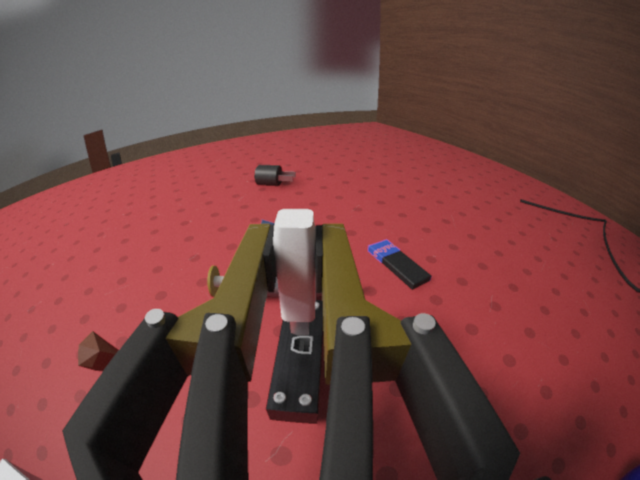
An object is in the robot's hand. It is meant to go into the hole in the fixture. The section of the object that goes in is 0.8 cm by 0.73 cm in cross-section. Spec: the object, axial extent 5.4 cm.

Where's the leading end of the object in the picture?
(300, 328)

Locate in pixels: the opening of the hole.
(301, 344)

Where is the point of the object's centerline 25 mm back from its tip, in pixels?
(297, 286)

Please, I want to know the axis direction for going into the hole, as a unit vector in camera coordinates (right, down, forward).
[0.00, 0.85, 0.53]

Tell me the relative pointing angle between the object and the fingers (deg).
88

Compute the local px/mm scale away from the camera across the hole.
1.7

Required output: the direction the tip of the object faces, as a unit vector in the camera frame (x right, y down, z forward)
[0.00, 0.85, 0.53]

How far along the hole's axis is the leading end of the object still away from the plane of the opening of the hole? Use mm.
14.1 mm

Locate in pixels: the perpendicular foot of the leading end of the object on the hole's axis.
(300, 326)

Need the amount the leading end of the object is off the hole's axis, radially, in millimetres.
1.3
